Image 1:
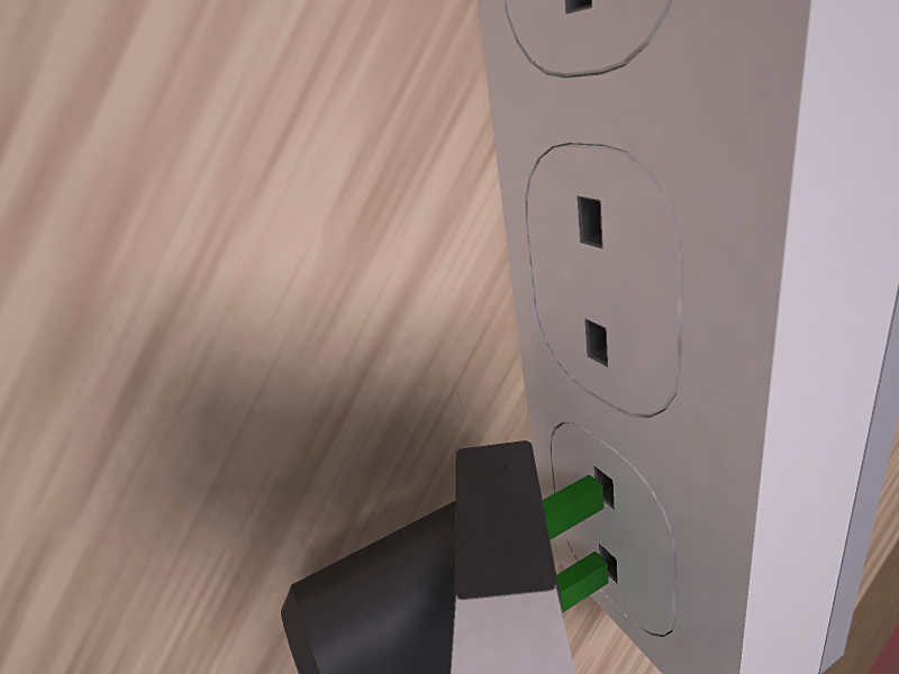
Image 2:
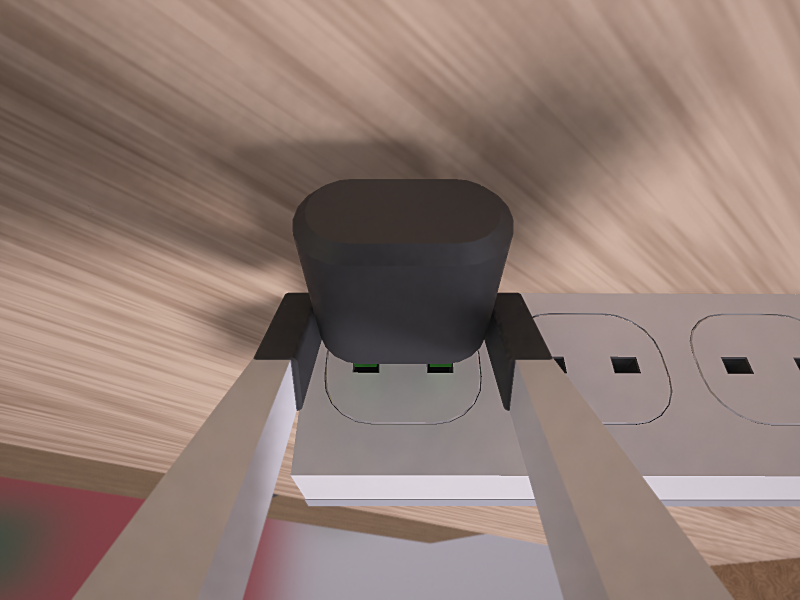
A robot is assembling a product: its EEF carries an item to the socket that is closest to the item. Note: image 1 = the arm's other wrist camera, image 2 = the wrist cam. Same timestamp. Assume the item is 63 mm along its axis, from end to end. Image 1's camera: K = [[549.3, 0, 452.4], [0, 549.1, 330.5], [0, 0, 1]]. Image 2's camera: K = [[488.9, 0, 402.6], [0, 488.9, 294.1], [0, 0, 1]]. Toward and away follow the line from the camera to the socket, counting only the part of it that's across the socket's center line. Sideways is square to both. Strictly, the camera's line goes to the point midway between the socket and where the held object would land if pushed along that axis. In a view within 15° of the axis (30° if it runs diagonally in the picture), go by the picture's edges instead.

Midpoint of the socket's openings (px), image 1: (606, 527)
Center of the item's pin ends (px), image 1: (600, 529)
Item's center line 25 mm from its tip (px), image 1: (501, 589)
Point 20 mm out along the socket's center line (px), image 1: (528, 573)
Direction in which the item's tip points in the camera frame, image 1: [0.87, -0.34, 0.35]
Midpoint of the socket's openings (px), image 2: (403, 364)
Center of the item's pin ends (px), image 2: (403, 361)
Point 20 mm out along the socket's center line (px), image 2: (403, 329)
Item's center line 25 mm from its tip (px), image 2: (403, 315)
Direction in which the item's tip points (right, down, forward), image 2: [0.00, 0.58, 0.81]
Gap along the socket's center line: 1.4 mm
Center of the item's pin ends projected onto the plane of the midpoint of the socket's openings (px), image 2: (403, 363)
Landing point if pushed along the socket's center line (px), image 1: (605, 526)
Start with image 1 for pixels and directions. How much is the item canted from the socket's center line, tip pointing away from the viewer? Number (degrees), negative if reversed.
-0.3
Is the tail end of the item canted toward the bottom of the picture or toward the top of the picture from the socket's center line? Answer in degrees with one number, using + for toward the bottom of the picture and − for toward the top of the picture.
0.2
